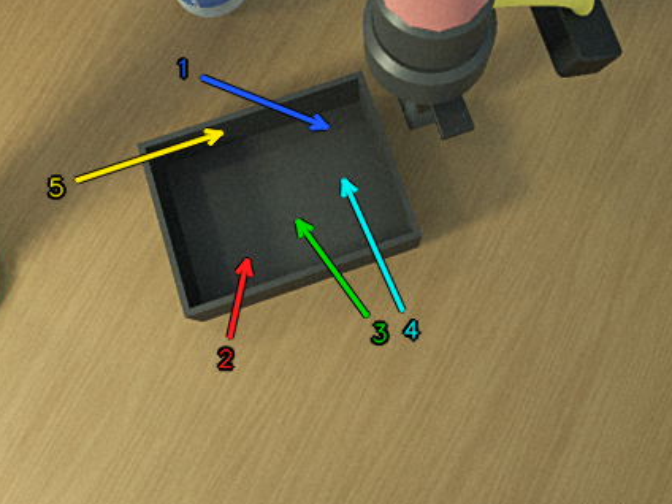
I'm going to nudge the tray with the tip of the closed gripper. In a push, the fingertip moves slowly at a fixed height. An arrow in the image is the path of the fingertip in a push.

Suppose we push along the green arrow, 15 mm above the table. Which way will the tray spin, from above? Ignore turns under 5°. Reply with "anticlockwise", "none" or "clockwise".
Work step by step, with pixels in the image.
The push goes from (366, 315) to (298, 221).
In the image, it goes mostly up.
The center of mass is at (283, 199).
The push's line passes through the center of mass.
Pushing up, through the center of mass, slides it with almost no turn.
Answer: none
